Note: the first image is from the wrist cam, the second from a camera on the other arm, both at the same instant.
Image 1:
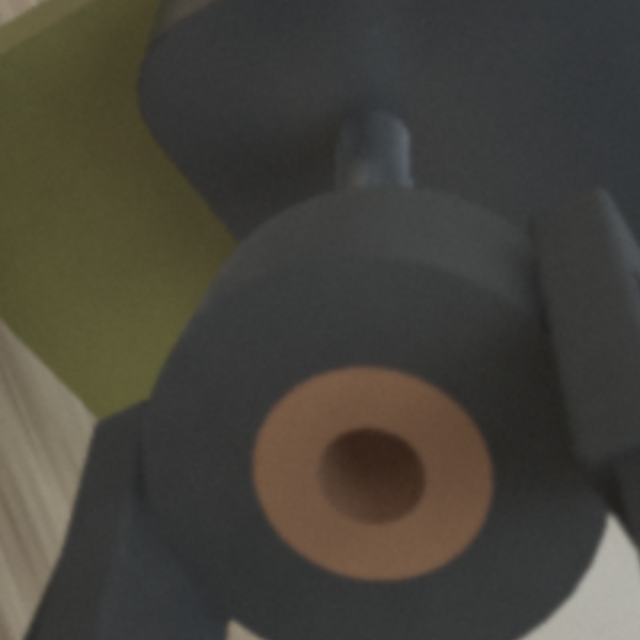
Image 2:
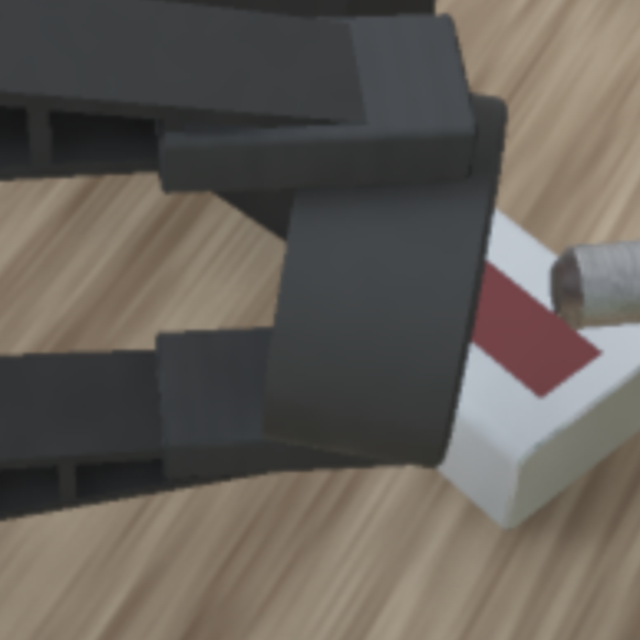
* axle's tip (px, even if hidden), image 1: (377, 321)
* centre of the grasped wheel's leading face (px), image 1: (391, 374)
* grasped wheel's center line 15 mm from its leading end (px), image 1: (375, 457)
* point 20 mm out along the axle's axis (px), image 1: (380, 475)
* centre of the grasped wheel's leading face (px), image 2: (474, 285)
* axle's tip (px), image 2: (555, 289)
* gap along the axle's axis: 8 mm
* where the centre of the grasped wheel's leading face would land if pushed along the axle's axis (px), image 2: (557, 278)
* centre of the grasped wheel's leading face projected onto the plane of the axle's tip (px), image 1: (389, 315)
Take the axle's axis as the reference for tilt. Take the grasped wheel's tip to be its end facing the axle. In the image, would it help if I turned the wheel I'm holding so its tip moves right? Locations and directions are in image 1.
No
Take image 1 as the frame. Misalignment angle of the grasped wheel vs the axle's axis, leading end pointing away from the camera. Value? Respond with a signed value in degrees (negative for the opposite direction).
16
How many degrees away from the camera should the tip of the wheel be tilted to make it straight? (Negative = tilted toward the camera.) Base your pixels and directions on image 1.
-16°
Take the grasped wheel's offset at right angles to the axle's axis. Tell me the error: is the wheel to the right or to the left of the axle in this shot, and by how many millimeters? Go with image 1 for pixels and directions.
To the right, 1 millimeter
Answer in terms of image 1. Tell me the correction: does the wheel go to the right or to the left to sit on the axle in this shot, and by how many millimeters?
To the left, 1 millimeter
